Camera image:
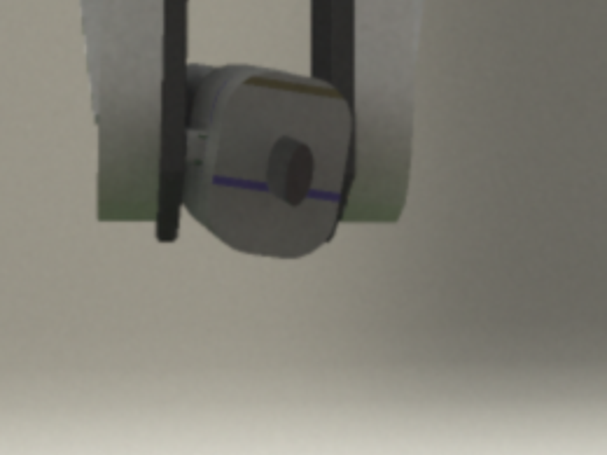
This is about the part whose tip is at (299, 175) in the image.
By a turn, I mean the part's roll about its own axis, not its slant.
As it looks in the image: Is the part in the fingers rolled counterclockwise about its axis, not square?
No
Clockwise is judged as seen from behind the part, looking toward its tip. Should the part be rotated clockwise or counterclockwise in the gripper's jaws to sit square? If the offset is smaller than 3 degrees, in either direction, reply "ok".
Clockwise
